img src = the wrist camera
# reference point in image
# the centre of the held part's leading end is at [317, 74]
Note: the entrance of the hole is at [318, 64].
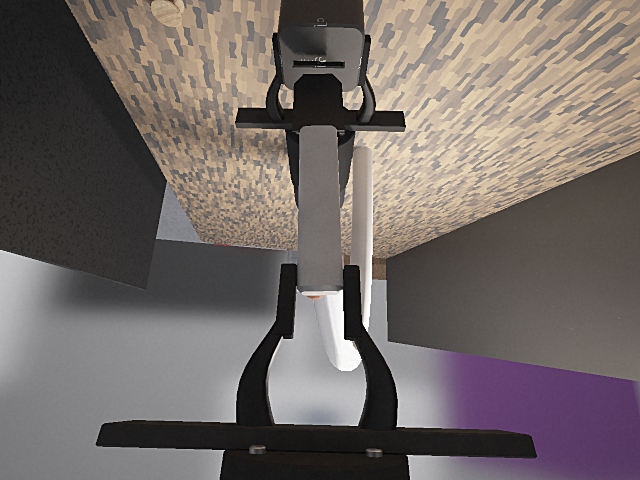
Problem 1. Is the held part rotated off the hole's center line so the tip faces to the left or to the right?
left

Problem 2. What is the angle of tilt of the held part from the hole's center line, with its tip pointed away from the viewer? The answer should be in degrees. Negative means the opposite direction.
1

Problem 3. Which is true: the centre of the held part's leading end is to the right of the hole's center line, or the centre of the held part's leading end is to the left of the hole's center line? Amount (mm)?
0.2 mm left

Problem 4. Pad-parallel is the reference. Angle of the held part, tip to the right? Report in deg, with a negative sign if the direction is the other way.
-2

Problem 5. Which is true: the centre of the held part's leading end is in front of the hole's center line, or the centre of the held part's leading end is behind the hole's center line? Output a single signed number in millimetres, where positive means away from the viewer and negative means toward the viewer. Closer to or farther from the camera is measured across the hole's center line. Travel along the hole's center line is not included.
2.4

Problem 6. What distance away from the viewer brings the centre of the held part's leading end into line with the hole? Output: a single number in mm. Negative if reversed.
-2.4
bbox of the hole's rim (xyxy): [293, 61, 343, 67]
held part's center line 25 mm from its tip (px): [318, 106]
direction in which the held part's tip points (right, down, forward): [-0.01, -0.92, 0.38]
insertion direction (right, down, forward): [0.02, -0.93, 0.37]
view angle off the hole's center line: 38°

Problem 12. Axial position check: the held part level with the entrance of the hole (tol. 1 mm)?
no
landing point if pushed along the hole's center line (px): [317, 68]
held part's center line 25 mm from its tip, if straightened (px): [316, 106]
